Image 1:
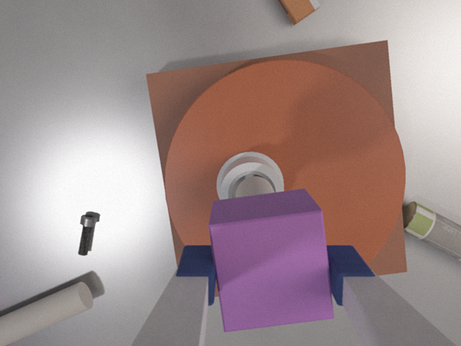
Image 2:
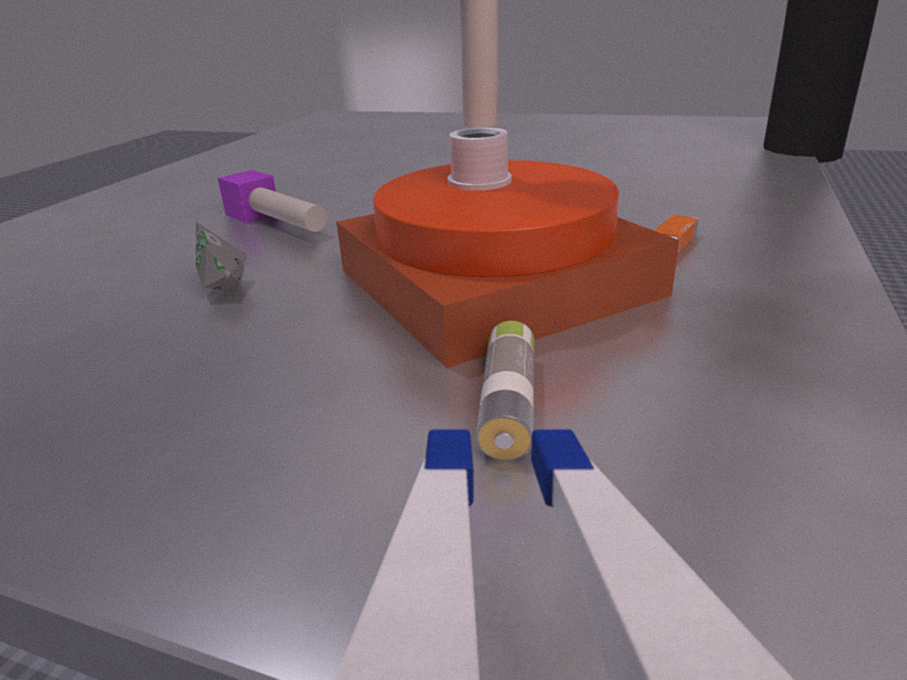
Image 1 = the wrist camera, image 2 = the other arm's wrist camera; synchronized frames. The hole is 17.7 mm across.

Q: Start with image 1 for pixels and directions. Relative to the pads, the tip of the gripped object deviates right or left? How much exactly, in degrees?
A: 0 degrees

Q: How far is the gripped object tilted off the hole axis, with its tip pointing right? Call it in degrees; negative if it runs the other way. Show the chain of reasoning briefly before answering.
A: Tip at (254, 195)
50 mm back along its center line: (261, 223)
If it were straight, that would be at (262, 226)
The difference has a component of 1.0 px left
At about 3.0 px/mm, that's 1.0 / 3.0 = 0.3 mm
Its back end leans asin(0.3 / 50) = 0° that way
Answer: 0

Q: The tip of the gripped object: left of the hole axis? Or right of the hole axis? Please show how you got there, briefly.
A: Tip at (254, 195), hole at (252, 194)
Gap along the axis ≈ 4.4 mm
Pushed straight in, it lands at (254, 193)
Its miss has a component of 2.4 px right
Scale that way ≈ 2.27 px/mm
Offset = 2.4 / 2.27 = 1.1 mm
Answer: right

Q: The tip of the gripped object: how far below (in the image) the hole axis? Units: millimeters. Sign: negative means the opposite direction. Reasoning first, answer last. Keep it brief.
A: Tip at (254, 195), hole at (252, 194)
Gap along the axis ≈ 4.4 mm
Pushed straight in, it lands at (254, 193)
Its miss has a component of 1.3 px up in the image
Scale that way ≈ 2.22 px/mm
Offset = 1.3 / 2.22 = 0.6 mm
Answer: -0.6

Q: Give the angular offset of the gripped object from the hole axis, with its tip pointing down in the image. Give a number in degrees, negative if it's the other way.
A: +1

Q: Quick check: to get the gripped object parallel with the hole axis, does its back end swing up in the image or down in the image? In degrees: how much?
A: down, 1 degree
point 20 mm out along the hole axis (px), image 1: (254, 204)
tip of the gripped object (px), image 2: (480, 124)
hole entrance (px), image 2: (478, 133)
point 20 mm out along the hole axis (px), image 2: (477, 90)
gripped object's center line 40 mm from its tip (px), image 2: (479, 33)
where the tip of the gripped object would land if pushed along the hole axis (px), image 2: (480, 133)
